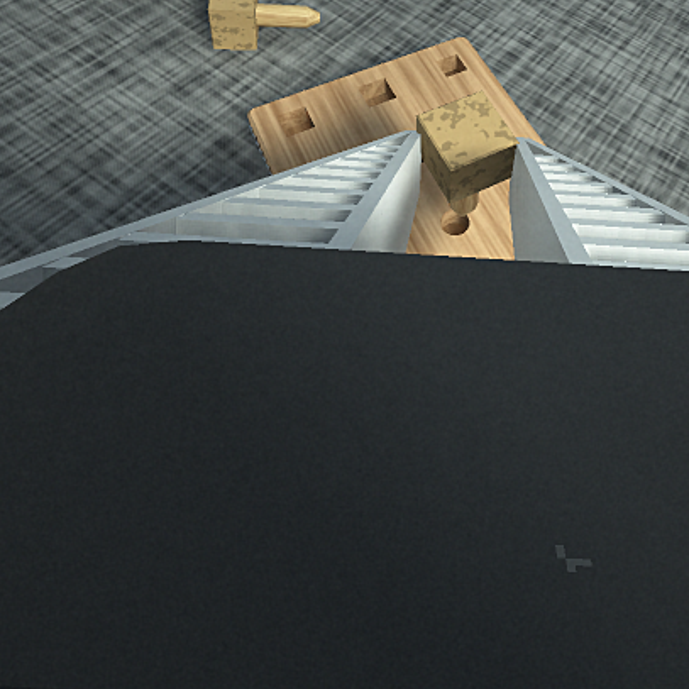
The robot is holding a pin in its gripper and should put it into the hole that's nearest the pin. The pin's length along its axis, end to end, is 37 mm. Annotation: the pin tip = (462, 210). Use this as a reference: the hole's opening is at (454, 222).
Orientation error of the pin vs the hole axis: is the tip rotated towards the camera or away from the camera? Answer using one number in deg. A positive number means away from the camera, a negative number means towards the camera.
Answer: 0
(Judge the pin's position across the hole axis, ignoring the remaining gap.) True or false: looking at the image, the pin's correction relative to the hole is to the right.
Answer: False
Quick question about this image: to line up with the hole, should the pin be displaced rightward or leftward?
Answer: It should be displaced leftward.
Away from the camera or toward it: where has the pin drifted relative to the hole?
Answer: Toward it
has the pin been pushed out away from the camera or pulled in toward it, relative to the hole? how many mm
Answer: pulled in toward the camera, 2 mm
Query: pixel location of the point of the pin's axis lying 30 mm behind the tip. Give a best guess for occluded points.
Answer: (466, 145)
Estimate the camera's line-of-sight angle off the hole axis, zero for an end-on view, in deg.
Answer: 30°
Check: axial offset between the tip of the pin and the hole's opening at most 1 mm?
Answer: No
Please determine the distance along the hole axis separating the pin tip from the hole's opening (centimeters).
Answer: 1.0 cm
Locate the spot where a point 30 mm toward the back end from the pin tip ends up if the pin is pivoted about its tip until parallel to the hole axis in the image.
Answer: (466, 145)
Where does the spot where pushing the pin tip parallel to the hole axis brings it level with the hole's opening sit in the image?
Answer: (461, 228)
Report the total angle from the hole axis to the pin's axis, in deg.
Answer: 0°
